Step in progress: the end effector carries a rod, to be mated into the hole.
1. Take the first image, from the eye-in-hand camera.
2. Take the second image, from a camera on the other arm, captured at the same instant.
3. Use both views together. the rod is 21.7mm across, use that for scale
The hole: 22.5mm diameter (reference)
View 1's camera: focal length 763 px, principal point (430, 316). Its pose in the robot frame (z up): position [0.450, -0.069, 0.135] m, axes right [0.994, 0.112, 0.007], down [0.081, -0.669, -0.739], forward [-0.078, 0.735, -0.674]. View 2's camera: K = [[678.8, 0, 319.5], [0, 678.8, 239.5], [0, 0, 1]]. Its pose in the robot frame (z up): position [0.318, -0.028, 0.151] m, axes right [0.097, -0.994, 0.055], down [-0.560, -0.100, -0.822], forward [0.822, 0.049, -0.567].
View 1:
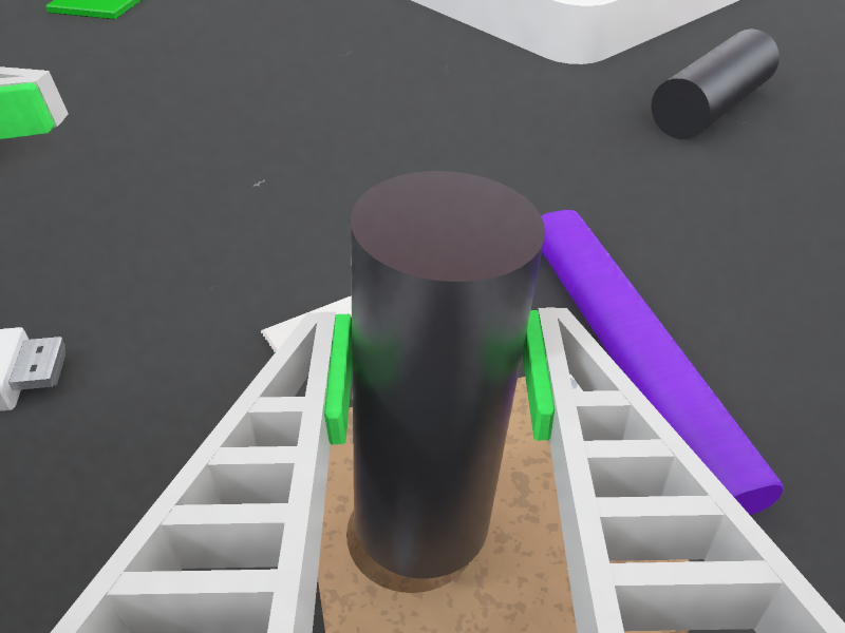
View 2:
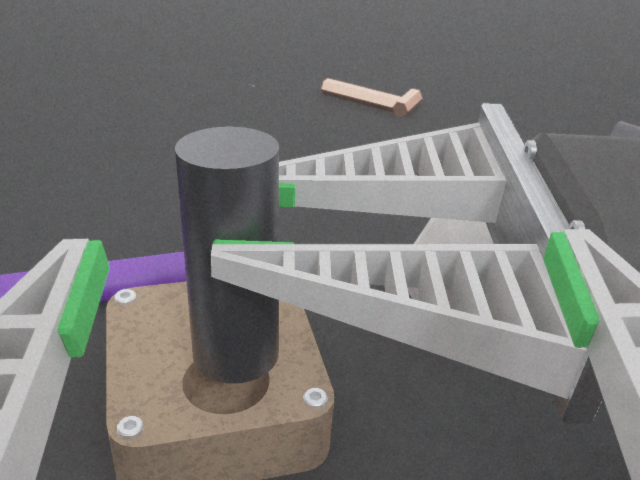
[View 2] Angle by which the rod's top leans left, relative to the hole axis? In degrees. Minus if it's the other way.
+1

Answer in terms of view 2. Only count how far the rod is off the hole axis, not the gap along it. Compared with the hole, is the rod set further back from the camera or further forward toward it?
Further back

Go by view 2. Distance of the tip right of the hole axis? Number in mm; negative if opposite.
+2.7

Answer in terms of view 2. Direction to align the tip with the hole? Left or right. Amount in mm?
2.7 mm left

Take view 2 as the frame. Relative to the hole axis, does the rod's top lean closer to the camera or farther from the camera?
farther

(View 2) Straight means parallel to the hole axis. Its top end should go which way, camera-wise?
Toward the camera.
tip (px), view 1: (421, 516)
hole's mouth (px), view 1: (412, 530)
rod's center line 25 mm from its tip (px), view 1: (431, 413)
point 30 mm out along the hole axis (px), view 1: (410, 416)
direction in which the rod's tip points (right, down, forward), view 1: [-0.06, 0.75, 0.66]
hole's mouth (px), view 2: (226, 380)
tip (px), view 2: (236, 353)
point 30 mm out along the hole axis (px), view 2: (223, 290)
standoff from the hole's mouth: 8.2 mm
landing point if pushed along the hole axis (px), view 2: (236, 376)
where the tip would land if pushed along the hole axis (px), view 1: (421, 544)

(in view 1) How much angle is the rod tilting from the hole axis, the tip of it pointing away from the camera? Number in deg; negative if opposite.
-1

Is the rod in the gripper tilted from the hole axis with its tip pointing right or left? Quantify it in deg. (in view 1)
3 deg left
